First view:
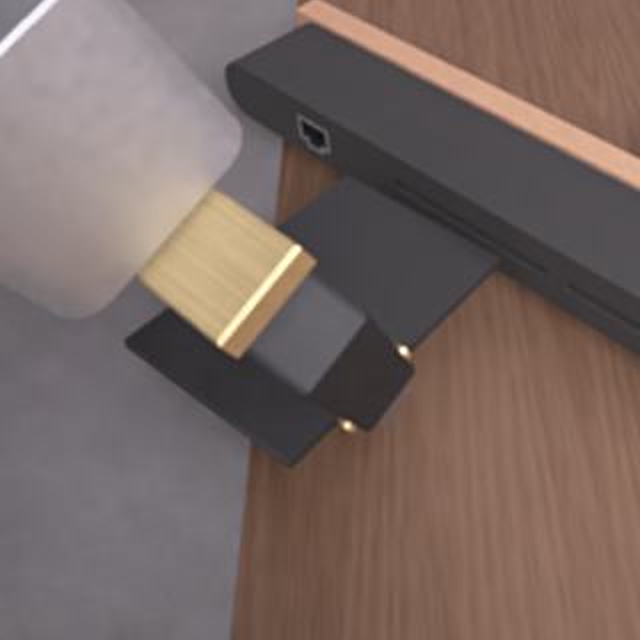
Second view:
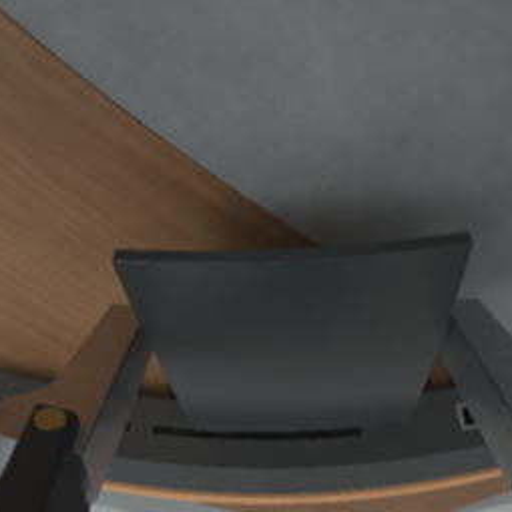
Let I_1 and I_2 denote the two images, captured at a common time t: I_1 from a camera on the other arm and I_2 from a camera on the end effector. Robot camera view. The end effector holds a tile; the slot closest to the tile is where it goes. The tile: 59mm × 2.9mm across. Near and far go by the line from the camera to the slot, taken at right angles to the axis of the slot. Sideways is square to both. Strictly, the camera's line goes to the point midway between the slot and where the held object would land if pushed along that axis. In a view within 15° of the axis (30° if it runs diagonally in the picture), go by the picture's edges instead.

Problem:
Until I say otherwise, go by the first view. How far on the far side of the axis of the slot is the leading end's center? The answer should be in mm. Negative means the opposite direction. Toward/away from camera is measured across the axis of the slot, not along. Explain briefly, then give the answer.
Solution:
The first view: leading end at [421, 217], slot at [466, 225]
The second view: leading end at [302, 426], slot at [257, 434]
Let g be the gap along the axis, d the offset away from the first view's camera, and s the offset downward in the first view
s ≈ -10.0 mm
In the first view it looks 9.0 mm out along the axis: 0.85 g + 0.53 d + 0.01 s = 9.0
In the second view it looks 12.5 mm across the axis (right is positive): 0.65 d - 0.76 s = 12.5
Solving: g = 6.0 mm, d = 7.5 mm
=> 7.5
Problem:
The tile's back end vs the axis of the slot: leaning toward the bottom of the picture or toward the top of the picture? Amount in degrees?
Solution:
down, 2°
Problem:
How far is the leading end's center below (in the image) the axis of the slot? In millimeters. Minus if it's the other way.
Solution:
-10.0
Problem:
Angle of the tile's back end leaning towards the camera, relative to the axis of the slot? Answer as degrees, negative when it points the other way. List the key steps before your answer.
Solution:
Leading end at [421, 217]
50 mm back along its center line: [297, 322]
If it were straight, that would be at [289, 318]
The difference has a component of 3.3 px nearer to the camera
At about 1.41 px/mm, that's 3.3 / 1.41 = 2.3 mm
Its back end leans asin(2.3 / 50) = 3° that way, so its leading end points further from the camera
=> 3
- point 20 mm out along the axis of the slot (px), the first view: [418, 263]
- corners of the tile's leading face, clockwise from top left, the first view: [347, 174], [501, 257], [501, 264], [347, 181]
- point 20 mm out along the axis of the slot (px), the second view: [255, 410]
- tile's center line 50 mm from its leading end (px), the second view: [297, 346]
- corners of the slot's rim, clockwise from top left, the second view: [154, 423], [360, 425], [362, 435], [153, 433]
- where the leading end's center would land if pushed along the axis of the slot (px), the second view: [301, 433]
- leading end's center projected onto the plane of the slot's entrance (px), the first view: [435, 207]
